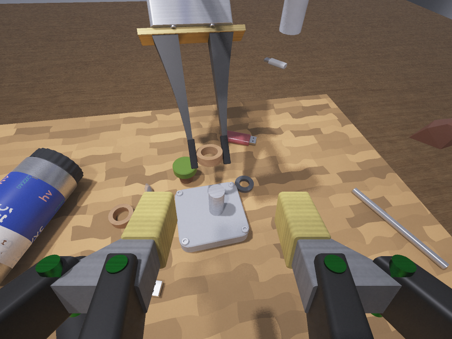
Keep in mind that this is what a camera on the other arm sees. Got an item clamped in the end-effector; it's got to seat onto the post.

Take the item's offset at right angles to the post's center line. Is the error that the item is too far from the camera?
Yes

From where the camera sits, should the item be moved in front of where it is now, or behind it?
in front

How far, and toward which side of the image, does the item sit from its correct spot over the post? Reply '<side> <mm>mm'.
left 5.9mm

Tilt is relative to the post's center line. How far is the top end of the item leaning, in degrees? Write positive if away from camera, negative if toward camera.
+9°
